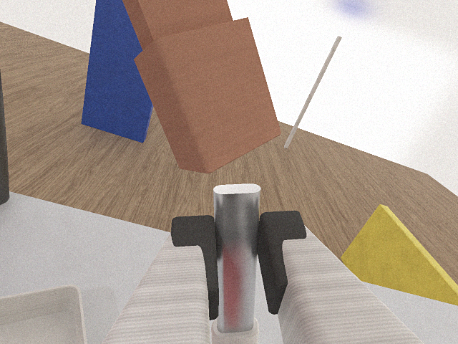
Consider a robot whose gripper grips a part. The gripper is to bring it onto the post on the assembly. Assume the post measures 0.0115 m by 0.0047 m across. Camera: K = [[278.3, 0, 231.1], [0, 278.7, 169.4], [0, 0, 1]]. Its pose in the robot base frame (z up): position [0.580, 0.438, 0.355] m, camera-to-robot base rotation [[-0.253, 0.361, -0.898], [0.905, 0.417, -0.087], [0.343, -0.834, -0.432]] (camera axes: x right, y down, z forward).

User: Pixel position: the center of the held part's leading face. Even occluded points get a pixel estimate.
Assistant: [230, 151]

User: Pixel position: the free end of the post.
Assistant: [237, 188]

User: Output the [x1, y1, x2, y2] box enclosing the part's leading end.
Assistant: [178, 133, 283, 174]

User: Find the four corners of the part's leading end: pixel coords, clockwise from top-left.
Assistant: [178, 169], [246, 135], [283, 133], [208, 174]

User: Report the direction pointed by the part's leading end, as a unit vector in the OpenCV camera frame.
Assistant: [0.32, 0.90, 0.30]

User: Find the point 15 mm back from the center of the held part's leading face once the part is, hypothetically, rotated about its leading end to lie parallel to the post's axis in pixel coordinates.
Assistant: [230, 80]

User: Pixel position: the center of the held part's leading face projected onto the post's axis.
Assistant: [237, 148]

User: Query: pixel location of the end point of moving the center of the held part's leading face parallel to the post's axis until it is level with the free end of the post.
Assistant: [230, 192]

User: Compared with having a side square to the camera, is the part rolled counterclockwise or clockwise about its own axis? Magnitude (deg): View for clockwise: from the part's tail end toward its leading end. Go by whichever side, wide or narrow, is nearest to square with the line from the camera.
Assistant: 31 deg counterclockwise

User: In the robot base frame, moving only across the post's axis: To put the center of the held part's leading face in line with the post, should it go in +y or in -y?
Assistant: +y

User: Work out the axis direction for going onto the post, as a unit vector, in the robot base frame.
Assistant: [-0.04, 0.34, -0.94]

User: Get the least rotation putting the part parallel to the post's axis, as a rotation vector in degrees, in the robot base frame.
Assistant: [-20, 0, 1]

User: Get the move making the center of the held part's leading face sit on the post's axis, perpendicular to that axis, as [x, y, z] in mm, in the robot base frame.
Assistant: [-2.3, 1.0, 0.5]

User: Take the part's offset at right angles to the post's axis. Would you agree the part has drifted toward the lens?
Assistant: Yes

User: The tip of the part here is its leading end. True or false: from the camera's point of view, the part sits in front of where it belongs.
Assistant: True

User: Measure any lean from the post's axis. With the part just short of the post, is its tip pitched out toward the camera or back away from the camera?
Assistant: Out toward the camera

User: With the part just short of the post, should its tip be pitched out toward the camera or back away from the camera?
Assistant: Back away from the camera

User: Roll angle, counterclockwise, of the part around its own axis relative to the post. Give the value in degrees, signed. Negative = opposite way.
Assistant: +31

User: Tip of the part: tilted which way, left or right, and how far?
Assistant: 19° to the right

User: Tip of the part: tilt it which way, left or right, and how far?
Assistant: 19° to the left
